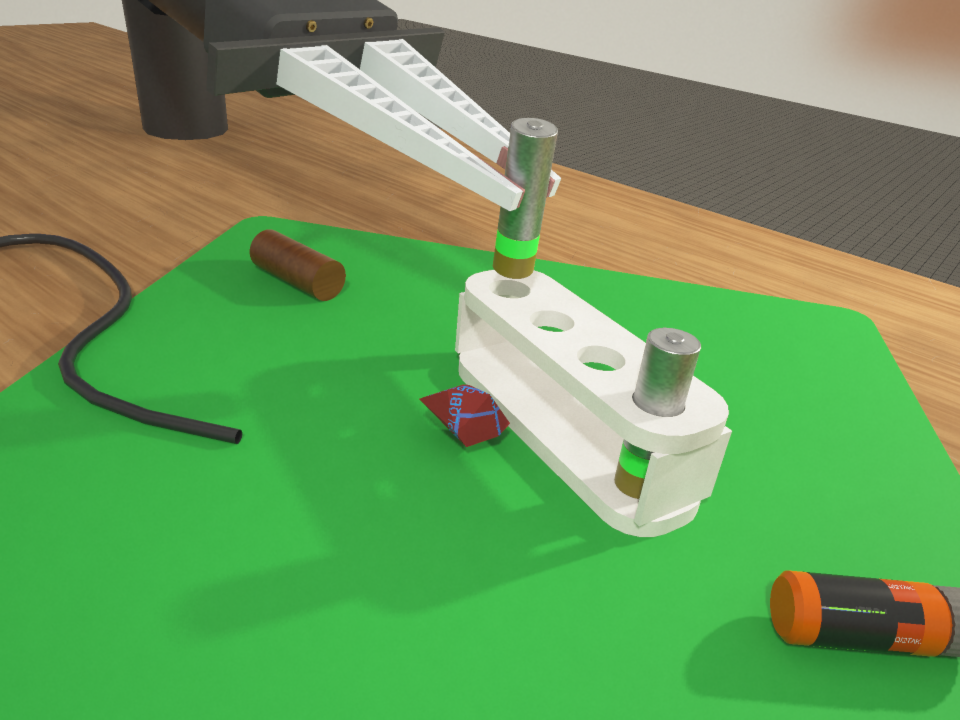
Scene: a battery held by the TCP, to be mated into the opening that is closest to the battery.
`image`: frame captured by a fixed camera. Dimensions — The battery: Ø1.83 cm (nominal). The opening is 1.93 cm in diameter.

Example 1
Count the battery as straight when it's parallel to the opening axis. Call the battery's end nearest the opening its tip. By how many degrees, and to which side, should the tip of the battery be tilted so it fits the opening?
2° to the right
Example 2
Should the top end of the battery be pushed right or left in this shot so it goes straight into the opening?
Left.
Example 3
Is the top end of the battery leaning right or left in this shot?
Right.
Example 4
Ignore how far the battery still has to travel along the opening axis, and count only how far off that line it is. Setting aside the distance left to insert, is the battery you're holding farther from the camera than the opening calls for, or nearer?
Nearer
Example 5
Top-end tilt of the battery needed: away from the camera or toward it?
The top end needs tilting 9° away from the camera.
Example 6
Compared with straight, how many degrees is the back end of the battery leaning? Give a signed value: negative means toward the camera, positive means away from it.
-9°
